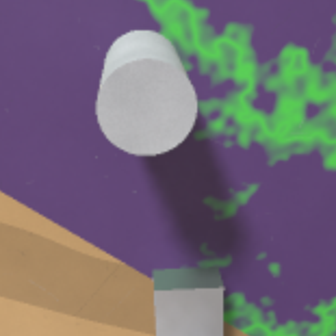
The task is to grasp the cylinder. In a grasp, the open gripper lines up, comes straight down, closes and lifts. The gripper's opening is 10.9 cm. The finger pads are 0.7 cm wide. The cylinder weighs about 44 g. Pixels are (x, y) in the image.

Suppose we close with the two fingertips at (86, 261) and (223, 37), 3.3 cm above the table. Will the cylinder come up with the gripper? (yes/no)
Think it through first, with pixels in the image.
Way in: clear.
The fingers overlap it by 2.6 cm from their tips.
They only catch its edge, so the first finger pushes it aside.
Answer: no
